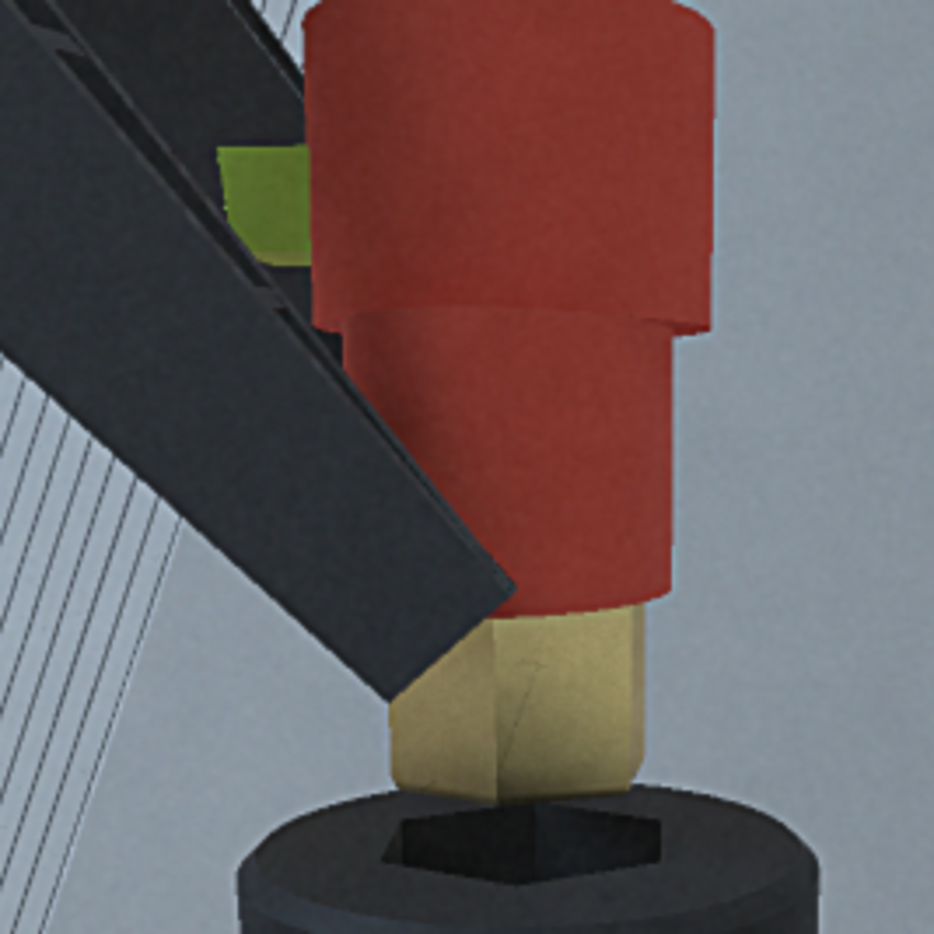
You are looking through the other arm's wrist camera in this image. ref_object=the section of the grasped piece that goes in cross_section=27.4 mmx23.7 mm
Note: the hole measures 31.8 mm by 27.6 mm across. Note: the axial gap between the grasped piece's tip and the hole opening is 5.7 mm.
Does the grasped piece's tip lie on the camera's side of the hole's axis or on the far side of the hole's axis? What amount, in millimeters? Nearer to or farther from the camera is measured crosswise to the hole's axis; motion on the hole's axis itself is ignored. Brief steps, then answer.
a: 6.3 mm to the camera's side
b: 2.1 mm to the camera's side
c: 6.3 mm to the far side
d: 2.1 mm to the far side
Leading end at (521, 780), hole at (526, 840)
Gap along the axis ≈ 5.7 mm
Pushed straight in, it lands at (522, 834)
Its miss has a component of 5.6 px away from the camera
Scale that way ≈ 2.61 px/mm
Offset = 5.6 / 2.61 = 2.1 mm
=> d
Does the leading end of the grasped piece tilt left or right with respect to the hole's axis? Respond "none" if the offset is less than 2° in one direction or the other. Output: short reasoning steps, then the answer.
Leading end at (521, 780)
50 mm back along its center line: (514, 260)
If it were straight, that would be at (512, 258)
The difference has a component of 2.5 px right
At about 10.67 px/mm, that's 2.5 / 10.67 = 0.2 mm
Its back end leans asin(0.2 / 50) = 0° that way
=> none
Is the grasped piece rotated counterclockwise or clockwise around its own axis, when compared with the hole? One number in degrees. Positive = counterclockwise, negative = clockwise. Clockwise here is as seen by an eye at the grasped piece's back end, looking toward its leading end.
-6
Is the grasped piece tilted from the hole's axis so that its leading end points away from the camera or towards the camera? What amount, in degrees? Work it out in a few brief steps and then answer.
If it were straight, the grasped piece would be seen about 76° from end-on
It's seen about 79° from end-on
Its back end leans 79 - 76 = 3° away from the camera, so its leading end points towards the camera
=> Towards, 3°
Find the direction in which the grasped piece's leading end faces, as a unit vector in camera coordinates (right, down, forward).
[0.00, 0.97, 0.25]
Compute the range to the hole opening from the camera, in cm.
17.5 cm
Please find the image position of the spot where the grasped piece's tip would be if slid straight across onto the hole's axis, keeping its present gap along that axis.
(525, 785)
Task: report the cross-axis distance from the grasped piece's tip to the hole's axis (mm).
2.2 mm
